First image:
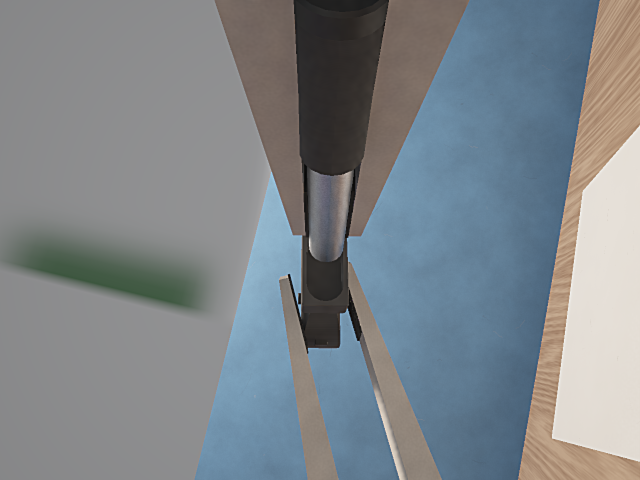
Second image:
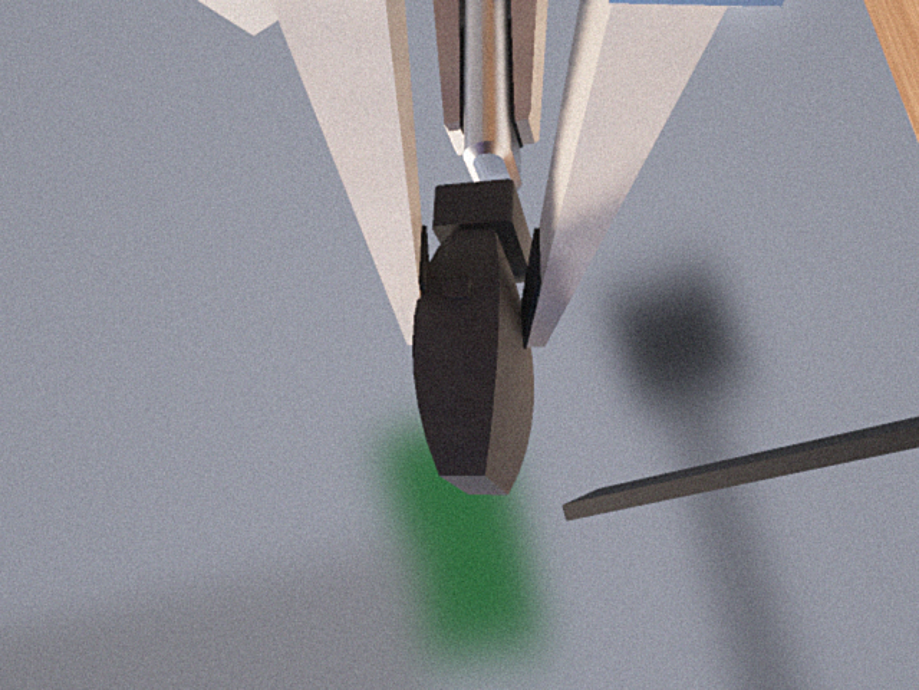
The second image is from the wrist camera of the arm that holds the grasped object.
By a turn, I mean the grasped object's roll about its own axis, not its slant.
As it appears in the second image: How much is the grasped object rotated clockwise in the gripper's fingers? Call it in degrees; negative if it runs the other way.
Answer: -14

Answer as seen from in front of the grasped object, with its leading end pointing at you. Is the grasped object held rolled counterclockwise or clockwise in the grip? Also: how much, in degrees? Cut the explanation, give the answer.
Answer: Clockwise, 14°

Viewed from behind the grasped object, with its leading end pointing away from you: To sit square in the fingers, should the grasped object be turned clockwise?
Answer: Yes

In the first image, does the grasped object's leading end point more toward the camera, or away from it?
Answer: Toward
